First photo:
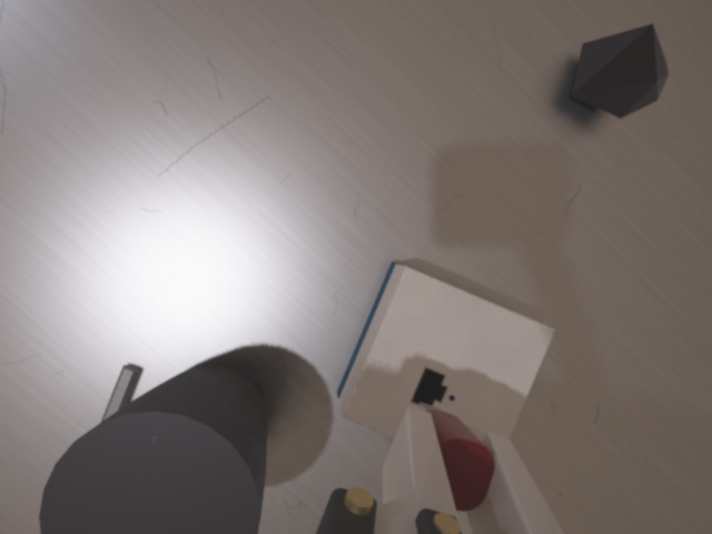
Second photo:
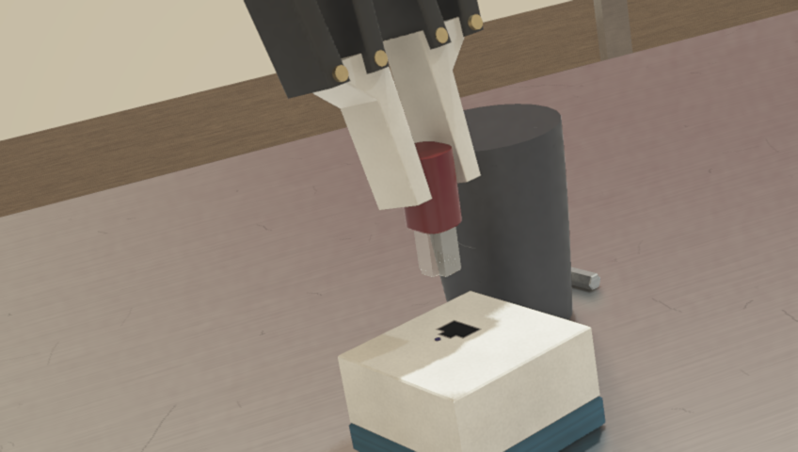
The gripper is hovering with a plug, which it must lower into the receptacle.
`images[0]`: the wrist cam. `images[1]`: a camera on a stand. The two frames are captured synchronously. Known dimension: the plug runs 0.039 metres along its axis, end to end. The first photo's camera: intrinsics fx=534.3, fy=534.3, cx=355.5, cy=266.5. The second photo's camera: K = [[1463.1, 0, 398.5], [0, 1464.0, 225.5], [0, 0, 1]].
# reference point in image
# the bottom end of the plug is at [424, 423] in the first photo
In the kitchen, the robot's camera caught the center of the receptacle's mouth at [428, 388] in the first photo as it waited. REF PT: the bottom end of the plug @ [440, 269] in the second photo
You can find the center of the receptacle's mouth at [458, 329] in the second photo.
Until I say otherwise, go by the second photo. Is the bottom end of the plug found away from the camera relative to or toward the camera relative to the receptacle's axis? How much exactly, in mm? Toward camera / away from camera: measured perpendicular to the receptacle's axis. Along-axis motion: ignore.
Away, 7.1 mm
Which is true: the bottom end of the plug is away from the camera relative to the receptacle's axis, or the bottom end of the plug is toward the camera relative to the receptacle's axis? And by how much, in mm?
Away, 7.1 mm
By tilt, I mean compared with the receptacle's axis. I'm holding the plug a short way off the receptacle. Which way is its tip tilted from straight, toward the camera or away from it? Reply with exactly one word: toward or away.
away
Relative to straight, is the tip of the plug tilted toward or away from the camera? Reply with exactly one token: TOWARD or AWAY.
AWAY
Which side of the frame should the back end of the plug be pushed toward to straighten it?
Left
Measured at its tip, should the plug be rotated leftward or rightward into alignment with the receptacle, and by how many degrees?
Rightward, 2°
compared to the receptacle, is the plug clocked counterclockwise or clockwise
counterclockwise
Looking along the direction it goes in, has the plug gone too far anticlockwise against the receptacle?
Yes
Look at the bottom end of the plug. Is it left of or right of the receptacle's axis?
Left
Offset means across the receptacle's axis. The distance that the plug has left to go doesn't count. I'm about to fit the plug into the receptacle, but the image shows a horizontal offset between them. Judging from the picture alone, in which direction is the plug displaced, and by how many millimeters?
Left, 2.6 mm.
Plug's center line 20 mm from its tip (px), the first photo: [440, 446]
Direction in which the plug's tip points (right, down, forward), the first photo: [-0.09, 0.00, 1.00]
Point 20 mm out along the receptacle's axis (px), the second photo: [448, 268]
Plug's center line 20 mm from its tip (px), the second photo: [431, 208]
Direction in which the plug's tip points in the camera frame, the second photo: [0.13, 0.92, 0.36]
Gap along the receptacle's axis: 17.4 mm
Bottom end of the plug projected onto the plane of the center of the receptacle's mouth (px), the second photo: [448, 321]
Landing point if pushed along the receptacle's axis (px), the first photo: [413, 406]
